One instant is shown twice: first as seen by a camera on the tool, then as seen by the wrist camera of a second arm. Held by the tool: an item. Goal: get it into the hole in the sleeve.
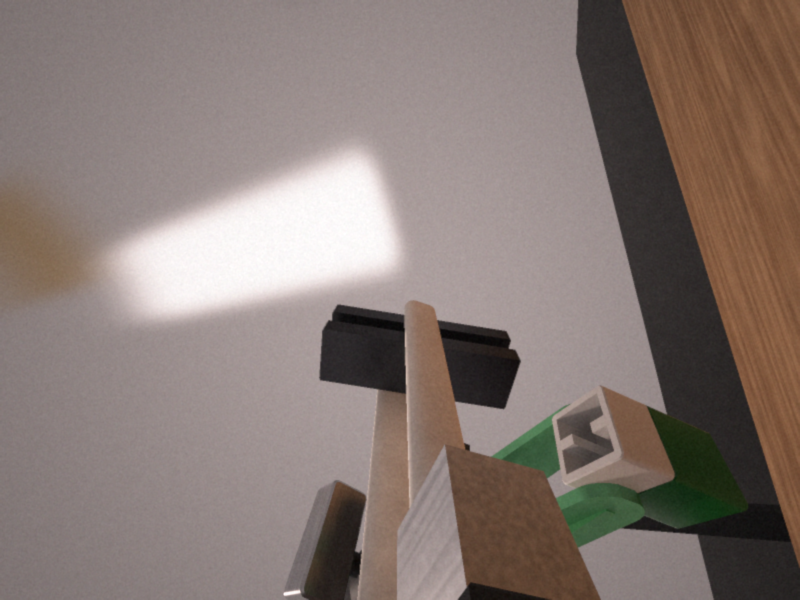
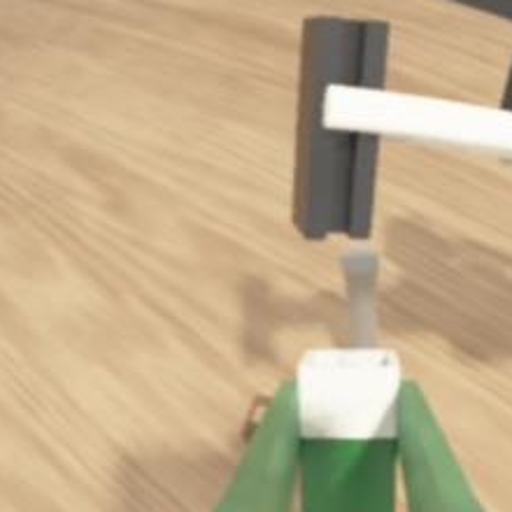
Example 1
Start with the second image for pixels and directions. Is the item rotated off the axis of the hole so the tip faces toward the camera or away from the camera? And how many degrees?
away, 16°

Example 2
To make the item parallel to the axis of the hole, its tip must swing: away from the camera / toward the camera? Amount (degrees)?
toward, 16°

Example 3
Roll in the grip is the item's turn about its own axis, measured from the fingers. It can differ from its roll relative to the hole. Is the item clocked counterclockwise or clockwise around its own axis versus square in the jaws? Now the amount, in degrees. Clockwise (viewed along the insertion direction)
0°

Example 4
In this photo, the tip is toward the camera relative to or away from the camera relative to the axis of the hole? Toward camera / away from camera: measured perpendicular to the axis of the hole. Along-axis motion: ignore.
away

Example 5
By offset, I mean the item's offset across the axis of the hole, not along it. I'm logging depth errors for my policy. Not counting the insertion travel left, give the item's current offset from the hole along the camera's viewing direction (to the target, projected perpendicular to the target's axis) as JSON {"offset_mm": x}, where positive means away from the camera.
{"offset_mm": 7.9}

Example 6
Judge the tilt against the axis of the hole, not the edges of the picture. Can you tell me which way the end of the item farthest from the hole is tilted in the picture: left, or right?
Right

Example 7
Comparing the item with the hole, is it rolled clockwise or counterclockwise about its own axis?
counterclockwise

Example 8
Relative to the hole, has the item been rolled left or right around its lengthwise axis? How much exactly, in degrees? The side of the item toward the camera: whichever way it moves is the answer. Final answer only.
right, 18°

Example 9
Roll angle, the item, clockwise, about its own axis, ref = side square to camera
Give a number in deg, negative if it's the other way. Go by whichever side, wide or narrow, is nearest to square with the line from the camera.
-15
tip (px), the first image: (506, 368)
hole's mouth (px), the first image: (581, 433)
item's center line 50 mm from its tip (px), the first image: (339, 342)
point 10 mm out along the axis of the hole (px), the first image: (554, 421)
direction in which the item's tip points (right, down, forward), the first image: [0.99, 0.16, 0.00]
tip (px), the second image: (329, 231)
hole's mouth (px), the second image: (349, 358)
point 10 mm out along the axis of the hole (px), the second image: (349, 318)
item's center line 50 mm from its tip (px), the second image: (343, 33)
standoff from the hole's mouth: 31.3 mm
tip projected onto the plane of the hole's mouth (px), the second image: (330, 352)
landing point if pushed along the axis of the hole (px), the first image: (595, 407)
